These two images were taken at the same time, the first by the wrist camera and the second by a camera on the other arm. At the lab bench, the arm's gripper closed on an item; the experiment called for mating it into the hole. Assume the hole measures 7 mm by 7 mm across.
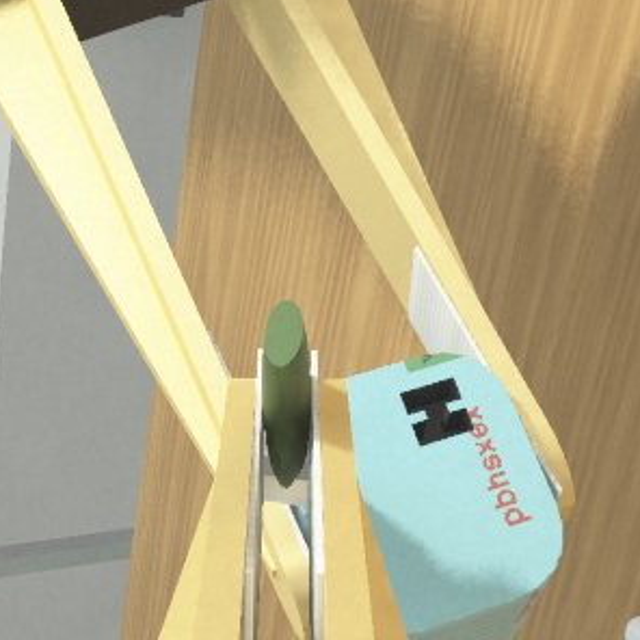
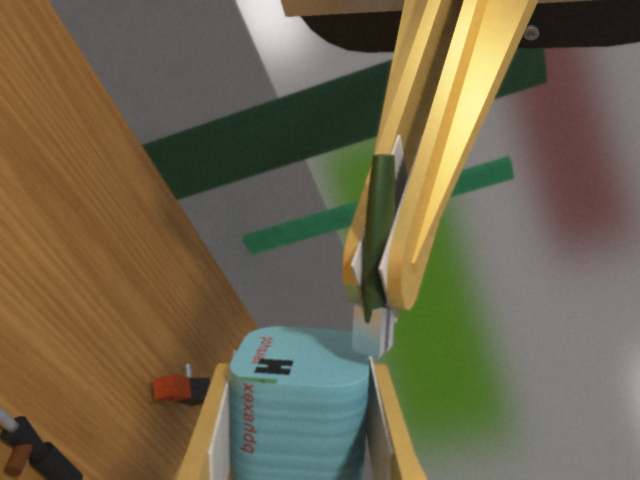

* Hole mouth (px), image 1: [436, 411]
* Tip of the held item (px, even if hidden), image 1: [290, 480]
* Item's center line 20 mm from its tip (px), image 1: [287, 415]
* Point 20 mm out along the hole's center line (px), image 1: [454, 341]
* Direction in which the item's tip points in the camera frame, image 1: [0.01, 0.56, 0.83]
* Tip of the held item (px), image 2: [371, 351]
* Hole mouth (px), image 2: [274, 366]
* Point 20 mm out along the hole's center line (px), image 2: [275, 270]
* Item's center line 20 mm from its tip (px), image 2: [377, 256]
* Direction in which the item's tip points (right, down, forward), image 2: [-0.04, 0.98, 0.21]
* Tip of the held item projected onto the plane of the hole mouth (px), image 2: [371, 364]
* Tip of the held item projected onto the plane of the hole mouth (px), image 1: [290, 488]
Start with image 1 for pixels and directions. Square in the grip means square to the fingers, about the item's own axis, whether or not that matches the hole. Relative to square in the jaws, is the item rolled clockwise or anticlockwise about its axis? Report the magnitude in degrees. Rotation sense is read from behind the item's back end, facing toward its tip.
8° clockwise
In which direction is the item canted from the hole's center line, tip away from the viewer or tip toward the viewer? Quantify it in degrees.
0°
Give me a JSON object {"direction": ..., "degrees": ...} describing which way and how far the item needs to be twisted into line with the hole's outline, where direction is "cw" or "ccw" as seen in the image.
{"direction": "ccw", "degrees": 26}
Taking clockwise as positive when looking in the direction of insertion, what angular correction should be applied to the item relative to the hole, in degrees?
-26°
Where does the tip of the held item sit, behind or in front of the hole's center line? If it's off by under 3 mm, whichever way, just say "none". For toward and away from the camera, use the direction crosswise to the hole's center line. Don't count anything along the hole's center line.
In front
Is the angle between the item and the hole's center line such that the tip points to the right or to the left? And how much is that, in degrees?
1° right
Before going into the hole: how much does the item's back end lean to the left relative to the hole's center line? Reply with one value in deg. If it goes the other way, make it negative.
1
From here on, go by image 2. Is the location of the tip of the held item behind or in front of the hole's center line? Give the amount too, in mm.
2 mm behind
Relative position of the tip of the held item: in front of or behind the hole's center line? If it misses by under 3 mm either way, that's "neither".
neither
